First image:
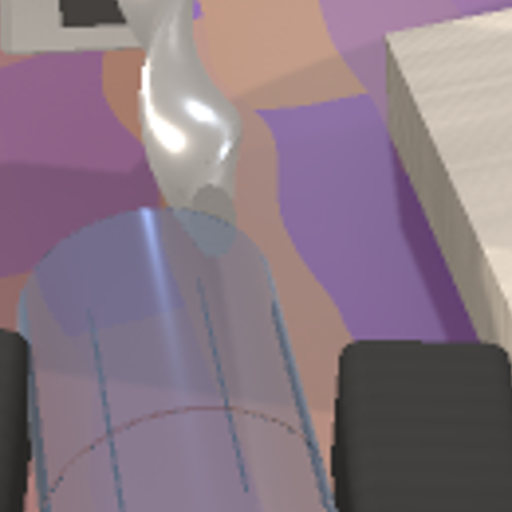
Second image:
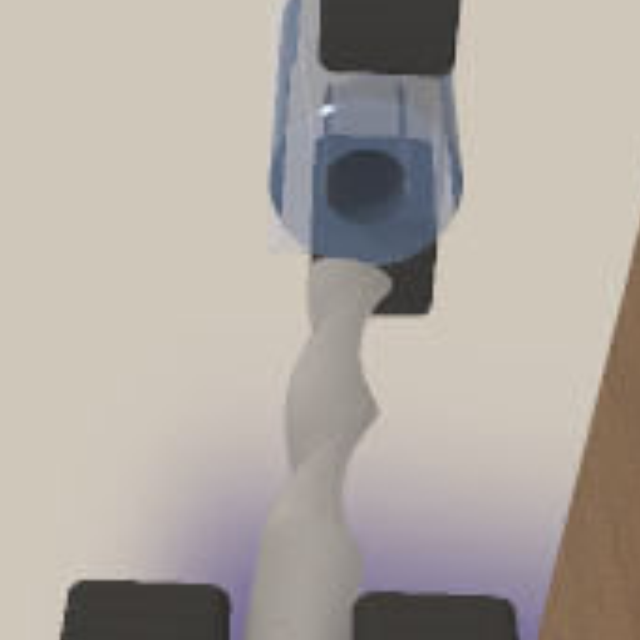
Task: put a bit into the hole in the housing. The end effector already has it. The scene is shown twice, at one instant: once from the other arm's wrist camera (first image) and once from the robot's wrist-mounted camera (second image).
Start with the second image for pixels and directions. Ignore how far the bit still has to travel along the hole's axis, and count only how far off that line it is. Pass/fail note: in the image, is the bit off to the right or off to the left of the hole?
Off to the left
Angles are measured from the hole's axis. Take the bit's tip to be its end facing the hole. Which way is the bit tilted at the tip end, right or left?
Right
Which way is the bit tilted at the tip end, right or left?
Right
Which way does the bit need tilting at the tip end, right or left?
Left
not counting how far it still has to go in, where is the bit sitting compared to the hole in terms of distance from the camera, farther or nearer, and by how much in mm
farther, 5 mm
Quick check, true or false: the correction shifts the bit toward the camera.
True
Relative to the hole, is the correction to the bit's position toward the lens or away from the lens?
Toward the lens
